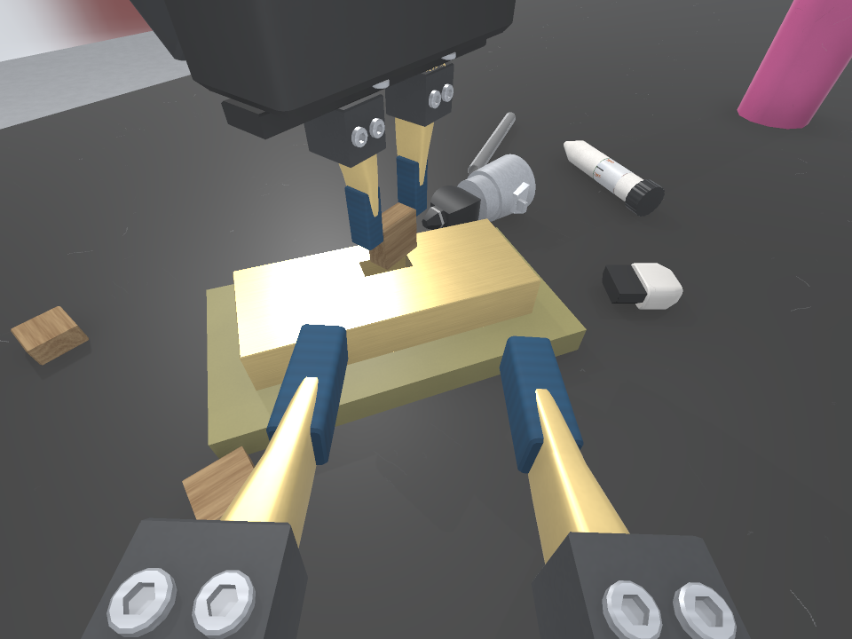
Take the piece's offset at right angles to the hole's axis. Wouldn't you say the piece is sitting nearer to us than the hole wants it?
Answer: No
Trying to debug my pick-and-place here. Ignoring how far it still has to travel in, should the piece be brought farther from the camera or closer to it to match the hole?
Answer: Closer
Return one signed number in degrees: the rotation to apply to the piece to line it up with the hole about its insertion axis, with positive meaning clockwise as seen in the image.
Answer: 32
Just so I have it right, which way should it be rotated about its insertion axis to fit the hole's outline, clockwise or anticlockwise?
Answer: Clockwise
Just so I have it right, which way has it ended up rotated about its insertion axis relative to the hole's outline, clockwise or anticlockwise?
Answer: Anticlockwise
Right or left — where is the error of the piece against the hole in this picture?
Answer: Right
